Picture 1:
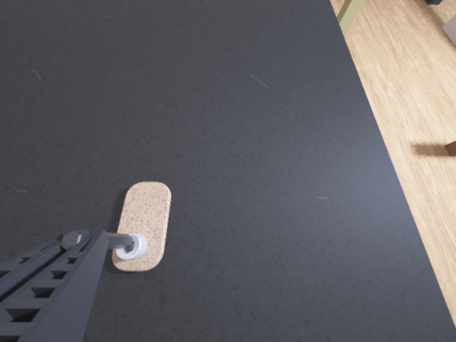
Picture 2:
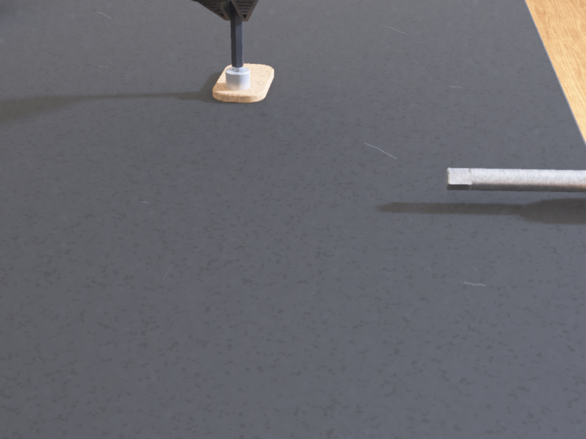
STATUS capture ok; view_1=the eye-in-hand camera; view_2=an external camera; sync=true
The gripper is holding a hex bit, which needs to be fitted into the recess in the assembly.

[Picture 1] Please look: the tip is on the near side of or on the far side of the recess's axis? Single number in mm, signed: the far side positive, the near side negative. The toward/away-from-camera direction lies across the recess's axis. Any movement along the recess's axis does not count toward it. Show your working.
Picture 1: tip at (126, 241), recess at (127, 246)
Picture 2: tip at (237, 66), recess at (237, 70)
Let g be the gap along the axis, d the offset away from picture 1's camera, and s the offset downward in picture 1
s ≈ -2.7 mm
In picture 1 it looks 0.9 mm out along the axis: 0.45 g + 0.89 d + 0.02 s = 0.9
In picture 2 it looks 2.1 mm out along the axis: 0.95 g + 0.06 d - 0.31 s = 2.1
Solving: g = 1.3 mm, d = 0.4 mm
So: 0.4
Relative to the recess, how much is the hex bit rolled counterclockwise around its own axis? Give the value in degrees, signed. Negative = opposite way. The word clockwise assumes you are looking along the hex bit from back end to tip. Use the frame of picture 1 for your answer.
0
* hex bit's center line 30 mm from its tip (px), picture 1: (88, 240)
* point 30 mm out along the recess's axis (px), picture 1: (90, 247)
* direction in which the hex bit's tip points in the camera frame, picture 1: [-0.02, 0.38, 0.92]
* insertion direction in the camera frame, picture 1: [-0.02, 0.38, 0.92]
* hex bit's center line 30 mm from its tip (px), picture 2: (236, 14)
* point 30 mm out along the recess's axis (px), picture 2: (236, 18)
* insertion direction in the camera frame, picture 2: [-0.01, 0.87, 0.49]
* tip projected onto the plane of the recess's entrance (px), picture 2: (237, 68)
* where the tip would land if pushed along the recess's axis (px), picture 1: (128, 241)
